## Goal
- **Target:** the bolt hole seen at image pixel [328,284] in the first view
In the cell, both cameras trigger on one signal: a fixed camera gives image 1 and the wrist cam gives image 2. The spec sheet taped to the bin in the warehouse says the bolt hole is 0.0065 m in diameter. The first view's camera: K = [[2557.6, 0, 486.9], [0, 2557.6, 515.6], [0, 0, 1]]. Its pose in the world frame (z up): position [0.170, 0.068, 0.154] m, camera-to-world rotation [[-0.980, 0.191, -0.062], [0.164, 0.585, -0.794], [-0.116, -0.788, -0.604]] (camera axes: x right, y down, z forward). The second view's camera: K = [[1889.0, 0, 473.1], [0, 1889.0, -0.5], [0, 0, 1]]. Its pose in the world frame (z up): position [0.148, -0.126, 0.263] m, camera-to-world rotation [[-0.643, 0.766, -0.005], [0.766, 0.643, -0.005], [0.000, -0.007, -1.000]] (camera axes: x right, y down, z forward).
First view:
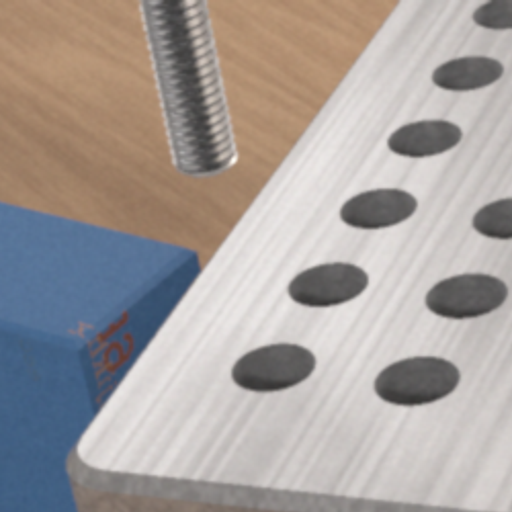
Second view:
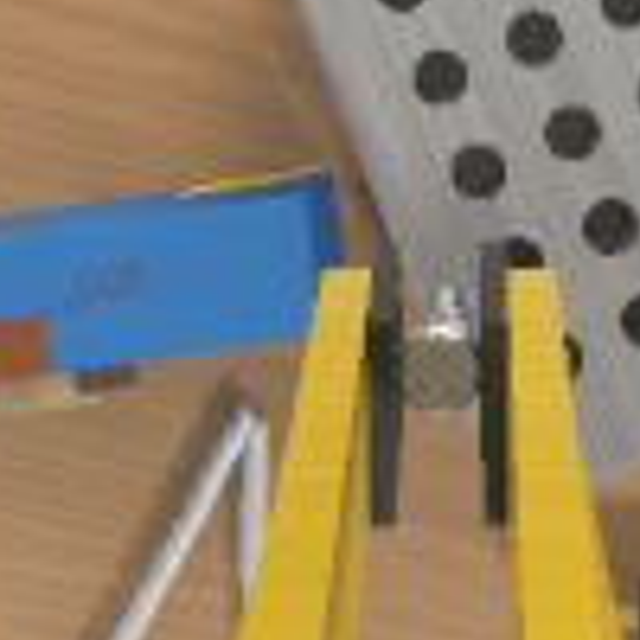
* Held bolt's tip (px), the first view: [206, 163]
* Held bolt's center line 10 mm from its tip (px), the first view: [181, 44]
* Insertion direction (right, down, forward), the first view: [0.12, 0.79, 0.60]
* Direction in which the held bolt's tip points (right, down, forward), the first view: [0.12, 0.80, 0.59]
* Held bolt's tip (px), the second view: [449, 310]
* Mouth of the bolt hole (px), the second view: [516, 265]
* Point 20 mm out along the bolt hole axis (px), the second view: [521, 291]
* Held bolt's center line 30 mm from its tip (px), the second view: [441, 358]
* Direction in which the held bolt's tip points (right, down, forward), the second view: [0.01, 0.02, 1.00]
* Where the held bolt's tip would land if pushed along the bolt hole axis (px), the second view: [450, 296]
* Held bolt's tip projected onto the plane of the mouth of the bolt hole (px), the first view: [230, 279]

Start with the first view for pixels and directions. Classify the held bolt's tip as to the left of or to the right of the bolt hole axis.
Left

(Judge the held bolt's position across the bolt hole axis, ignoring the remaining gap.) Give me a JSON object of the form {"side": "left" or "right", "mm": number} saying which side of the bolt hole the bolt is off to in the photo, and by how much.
{"side": "left", "mm": 7.4}

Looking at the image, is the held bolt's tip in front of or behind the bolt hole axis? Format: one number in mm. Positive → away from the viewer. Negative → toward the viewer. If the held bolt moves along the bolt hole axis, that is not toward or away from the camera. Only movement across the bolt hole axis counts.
+3.5

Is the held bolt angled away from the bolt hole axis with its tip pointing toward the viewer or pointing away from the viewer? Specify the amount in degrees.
Toward, 1 degree
